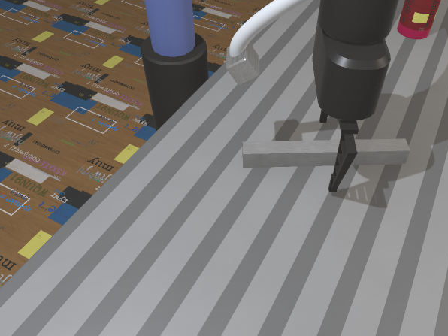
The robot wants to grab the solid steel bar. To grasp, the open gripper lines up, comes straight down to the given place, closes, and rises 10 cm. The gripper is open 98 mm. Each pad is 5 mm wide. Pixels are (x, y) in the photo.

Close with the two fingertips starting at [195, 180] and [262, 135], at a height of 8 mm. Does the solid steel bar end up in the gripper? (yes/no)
no
